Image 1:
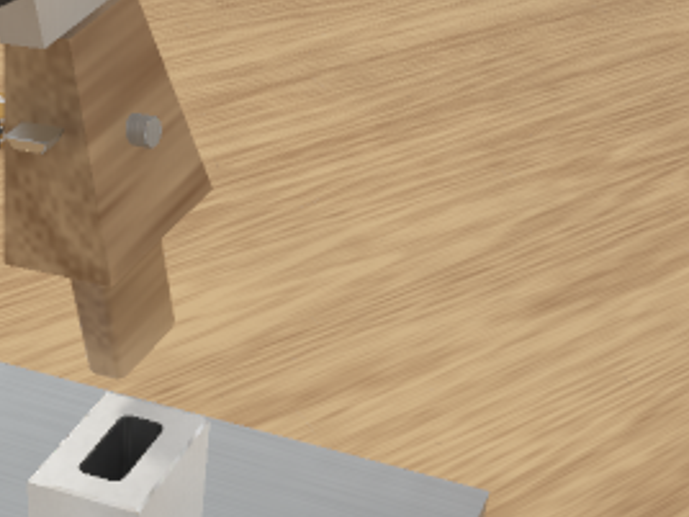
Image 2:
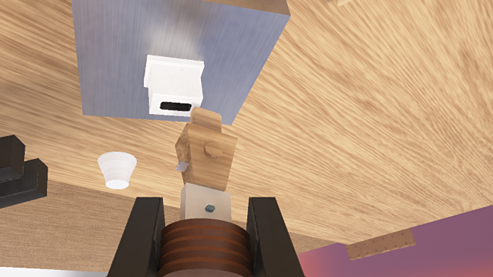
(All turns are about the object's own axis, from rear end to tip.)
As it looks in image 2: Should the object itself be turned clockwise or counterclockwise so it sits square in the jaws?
Counterclockwise

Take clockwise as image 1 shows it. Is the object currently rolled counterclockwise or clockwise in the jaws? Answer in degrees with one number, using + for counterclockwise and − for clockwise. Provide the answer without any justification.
-23

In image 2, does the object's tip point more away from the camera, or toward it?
Away

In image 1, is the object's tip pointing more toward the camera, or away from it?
Away
